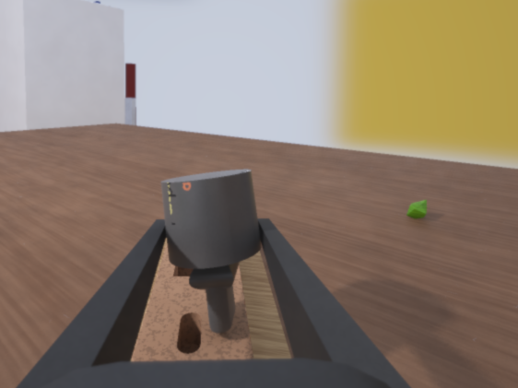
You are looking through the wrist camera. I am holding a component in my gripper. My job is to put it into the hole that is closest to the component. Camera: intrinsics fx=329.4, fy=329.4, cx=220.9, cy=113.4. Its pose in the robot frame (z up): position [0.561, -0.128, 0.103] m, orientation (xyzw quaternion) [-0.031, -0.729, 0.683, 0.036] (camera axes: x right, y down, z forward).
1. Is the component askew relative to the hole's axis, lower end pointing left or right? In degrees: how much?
Right, 7°
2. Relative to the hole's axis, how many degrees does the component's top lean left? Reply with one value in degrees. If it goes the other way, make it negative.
7
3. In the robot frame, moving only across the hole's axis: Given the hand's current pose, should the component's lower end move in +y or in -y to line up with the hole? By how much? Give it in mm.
+y, 4 mm
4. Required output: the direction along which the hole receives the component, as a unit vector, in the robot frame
[0.00, 0.00, -1.00]
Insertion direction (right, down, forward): [-0.01, 1.00, 0.06]
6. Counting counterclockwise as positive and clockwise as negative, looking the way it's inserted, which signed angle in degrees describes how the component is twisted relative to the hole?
-10°
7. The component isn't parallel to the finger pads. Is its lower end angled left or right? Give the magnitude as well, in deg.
Right, 7°
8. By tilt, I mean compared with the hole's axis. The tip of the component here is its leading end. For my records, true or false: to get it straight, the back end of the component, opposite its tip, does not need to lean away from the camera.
True
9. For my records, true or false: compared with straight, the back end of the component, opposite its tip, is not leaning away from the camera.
False
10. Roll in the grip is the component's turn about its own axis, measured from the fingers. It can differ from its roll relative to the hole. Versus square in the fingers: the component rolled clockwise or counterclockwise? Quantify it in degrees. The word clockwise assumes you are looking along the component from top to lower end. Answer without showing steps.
Clockwise, 11°
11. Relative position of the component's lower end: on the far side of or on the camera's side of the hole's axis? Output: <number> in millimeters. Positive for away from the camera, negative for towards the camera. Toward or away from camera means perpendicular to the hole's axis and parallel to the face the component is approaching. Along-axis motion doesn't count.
5
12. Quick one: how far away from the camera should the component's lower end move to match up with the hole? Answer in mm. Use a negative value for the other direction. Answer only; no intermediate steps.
-5
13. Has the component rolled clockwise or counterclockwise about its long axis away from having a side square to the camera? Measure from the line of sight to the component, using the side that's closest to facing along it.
Clockwise
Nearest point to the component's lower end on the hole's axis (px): (190, 326)
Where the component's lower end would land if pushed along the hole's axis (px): (223, 324)
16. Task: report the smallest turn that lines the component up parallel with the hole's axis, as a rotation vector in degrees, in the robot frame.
[-11, -7, 0]
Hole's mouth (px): (190, 331)
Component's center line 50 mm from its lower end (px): (211, 214)
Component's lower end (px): (223, 318)
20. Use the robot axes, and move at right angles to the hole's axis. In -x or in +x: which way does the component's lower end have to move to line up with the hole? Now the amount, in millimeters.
+x, 16 mm
